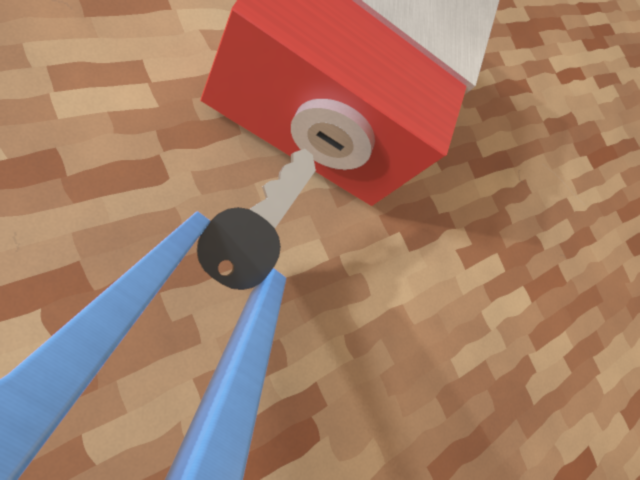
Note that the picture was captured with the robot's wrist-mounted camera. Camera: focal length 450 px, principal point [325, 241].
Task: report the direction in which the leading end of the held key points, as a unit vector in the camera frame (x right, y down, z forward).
[0.55, -0.82, 0.19]

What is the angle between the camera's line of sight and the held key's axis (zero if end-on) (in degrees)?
71.2°

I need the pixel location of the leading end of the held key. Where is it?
[307, 152]

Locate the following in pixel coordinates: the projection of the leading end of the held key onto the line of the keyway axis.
[315, 174]

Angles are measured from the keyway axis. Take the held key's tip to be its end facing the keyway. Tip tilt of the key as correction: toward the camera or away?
As correction, the tip should be tilted 16.6° away from the camera.

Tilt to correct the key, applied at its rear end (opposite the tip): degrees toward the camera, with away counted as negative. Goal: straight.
16.6°

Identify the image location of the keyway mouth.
[330, 140]

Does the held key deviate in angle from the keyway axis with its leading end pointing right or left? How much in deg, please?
Right, 9.7°

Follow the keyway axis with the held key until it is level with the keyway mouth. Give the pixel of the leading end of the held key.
[323, 118]

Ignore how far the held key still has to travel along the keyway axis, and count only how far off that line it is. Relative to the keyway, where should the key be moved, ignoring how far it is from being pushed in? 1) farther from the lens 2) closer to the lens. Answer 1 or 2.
1

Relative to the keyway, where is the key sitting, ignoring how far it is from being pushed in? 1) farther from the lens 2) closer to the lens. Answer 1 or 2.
2

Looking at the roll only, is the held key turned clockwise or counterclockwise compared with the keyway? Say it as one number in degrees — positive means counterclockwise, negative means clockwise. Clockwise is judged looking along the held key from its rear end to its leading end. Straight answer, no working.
-2.4
